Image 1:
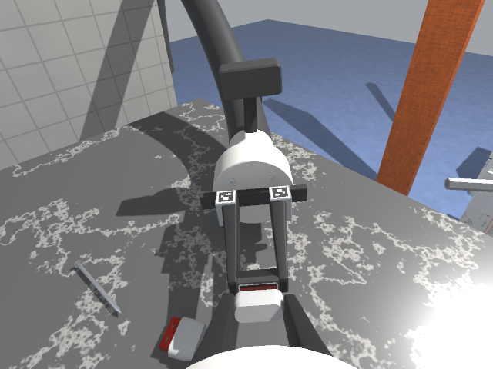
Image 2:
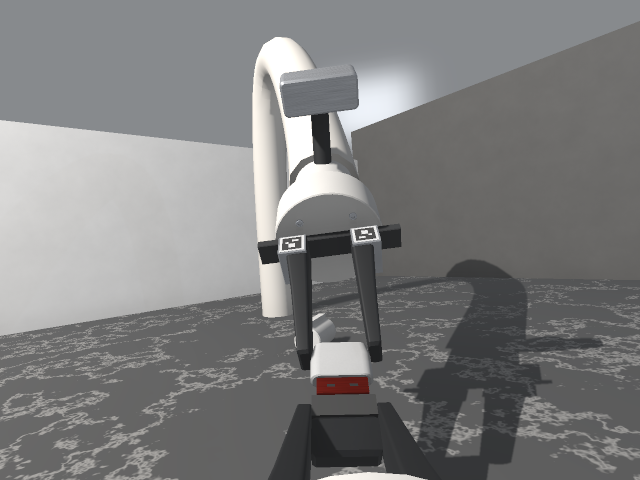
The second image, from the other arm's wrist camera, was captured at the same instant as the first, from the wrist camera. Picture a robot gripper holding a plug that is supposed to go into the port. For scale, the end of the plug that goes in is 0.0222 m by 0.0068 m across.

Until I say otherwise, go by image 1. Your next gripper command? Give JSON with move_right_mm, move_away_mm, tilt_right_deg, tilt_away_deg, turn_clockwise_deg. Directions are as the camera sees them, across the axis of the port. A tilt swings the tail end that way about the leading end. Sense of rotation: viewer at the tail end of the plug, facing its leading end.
{"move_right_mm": -0.2, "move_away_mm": -0.2, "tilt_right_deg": 0, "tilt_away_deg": 0, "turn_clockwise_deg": 0}
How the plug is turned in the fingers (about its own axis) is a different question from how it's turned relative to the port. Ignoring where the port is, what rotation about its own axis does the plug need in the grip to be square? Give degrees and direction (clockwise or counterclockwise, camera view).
6° clockwise
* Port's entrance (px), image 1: (258, 290)
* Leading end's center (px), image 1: (258, 292)
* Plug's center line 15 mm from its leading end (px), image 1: (258, 303)
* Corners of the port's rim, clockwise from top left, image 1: (239, 285), (276, 283), (277, 295), (240, 297)
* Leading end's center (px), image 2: (342, 397)
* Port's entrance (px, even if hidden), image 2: (343, 402)
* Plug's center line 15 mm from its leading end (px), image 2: (341, 367)
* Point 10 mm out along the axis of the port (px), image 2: (342, 381)
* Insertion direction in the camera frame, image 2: [0.01, 0.57, -0.82]
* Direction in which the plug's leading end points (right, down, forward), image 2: [0.01, 0.57, -0.82]
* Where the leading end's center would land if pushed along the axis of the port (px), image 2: (343, 402)
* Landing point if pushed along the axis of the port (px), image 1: (258, 290)
